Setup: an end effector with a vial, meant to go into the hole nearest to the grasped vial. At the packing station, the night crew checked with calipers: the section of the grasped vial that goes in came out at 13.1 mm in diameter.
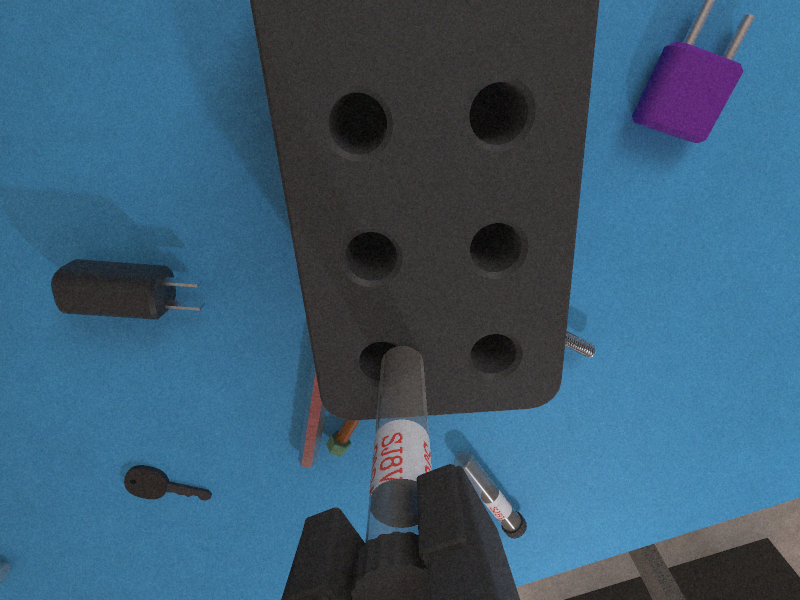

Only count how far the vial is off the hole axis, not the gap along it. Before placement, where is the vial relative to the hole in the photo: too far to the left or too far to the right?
It's too far to the right.
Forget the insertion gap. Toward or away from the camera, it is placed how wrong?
Too much toward the camera
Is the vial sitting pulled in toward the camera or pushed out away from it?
Pulled in toward the camera, 0.8 mm.
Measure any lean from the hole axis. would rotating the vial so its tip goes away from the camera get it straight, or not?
no
